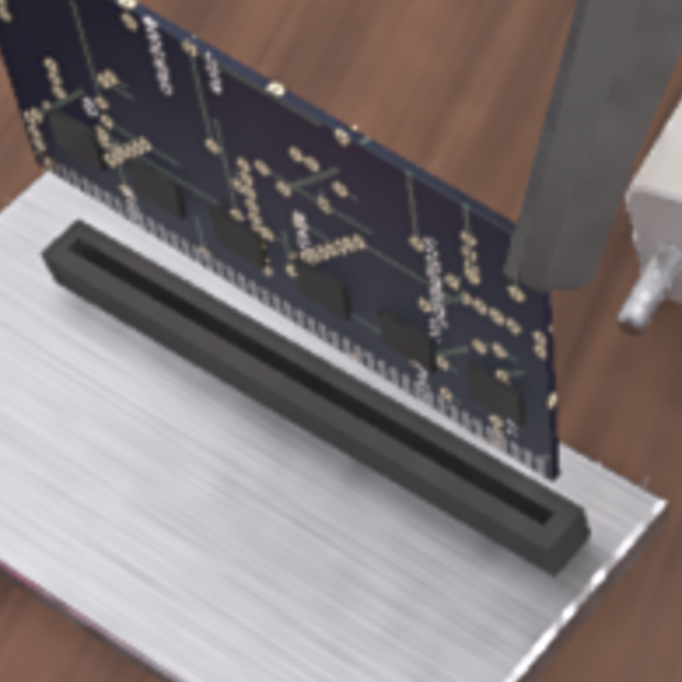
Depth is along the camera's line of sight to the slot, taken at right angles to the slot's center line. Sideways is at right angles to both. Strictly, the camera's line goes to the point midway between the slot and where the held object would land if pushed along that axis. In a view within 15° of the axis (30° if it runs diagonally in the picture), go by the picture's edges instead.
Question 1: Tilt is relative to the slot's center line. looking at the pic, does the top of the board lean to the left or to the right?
right
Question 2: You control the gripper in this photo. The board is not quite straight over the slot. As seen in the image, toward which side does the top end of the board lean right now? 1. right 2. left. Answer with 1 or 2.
1
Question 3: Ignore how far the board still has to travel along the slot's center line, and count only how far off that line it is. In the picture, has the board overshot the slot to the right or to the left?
It has overshot to the right.
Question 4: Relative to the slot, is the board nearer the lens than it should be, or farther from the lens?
Nearer
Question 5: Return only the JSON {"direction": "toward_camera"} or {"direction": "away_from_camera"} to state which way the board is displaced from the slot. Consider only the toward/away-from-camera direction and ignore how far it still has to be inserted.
{"direction": "toward_camera"}
